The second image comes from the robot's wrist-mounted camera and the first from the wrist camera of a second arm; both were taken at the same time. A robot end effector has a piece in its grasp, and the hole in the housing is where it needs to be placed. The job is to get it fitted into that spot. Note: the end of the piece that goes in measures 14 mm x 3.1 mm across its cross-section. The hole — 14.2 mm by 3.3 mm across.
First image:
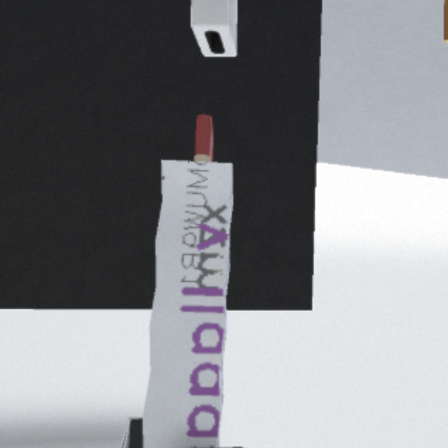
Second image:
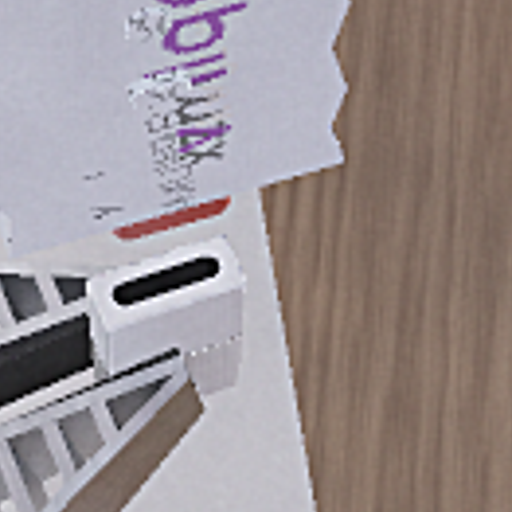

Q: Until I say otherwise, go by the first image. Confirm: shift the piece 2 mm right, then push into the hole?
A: No. Tilt the piece's rear end 2° right and 5° to the far side, pivoting on its tip. Roll it 5° counterclockwise, as seen from its rear end. Then make that move, and guide it straight in.
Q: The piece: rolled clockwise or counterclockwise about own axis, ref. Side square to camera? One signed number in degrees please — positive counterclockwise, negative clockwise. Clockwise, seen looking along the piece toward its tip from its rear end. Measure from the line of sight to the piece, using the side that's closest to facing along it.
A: 4
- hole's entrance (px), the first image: (215, 42)
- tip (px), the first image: (205, 124)
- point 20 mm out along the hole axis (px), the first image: (213, 133)
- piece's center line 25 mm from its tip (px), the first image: (198, 240)
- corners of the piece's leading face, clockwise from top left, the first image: (197, 114), (211, 115), (213, 134), (200, 133)
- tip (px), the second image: (171, 216)
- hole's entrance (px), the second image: (166, 280)
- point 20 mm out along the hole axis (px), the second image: (166, 195)
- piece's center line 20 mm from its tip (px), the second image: (156, 127)
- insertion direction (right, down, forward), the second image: [-0.08, 0.36, 0.93]
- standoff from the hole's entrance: 18 mm
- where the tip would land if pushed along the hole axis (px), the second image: (171, 292)
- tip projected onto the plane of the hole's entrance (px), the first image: (207, 42)
